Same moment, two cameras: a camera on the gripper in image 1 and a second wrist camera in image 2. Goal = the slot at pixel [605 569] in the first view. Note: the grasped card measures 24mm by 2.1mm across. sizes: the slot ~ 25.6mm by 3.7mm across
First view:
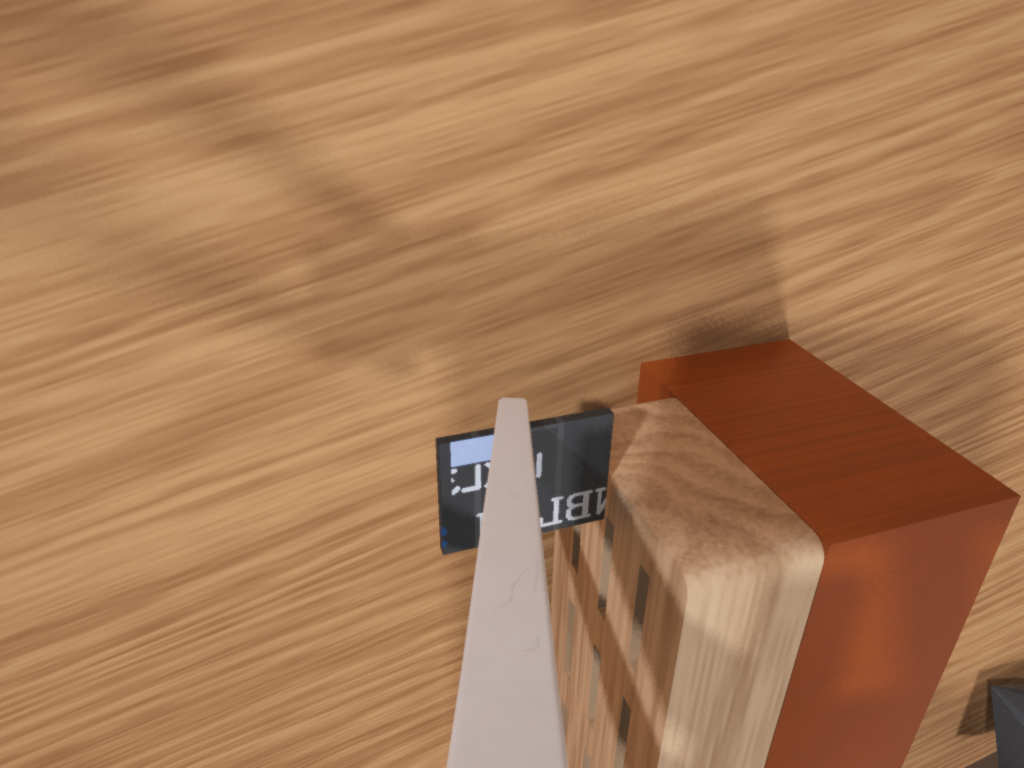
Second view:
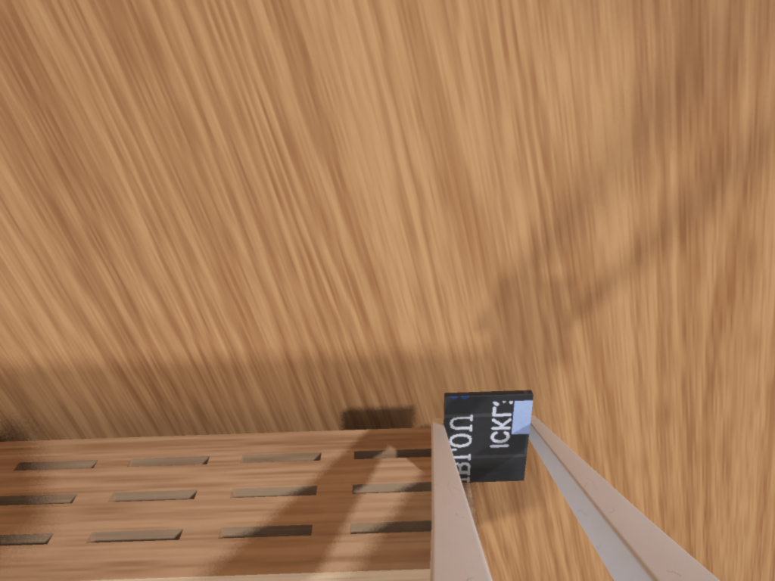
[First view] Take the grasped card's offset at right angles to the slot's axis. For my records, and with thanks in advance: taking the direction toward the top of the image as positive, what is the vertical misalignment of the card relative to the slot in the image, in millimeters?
+19.3 mm
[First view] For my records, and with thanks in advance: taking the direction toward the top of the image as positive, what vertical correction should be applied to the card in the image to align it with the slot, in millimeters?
-19.3 mm
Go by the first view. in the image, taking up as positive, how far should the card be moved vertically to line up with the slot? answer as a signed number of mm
-19.3 mm
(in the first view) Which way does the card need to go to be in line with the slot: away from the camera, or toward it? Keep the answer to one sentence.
It needs to go away from the camera.
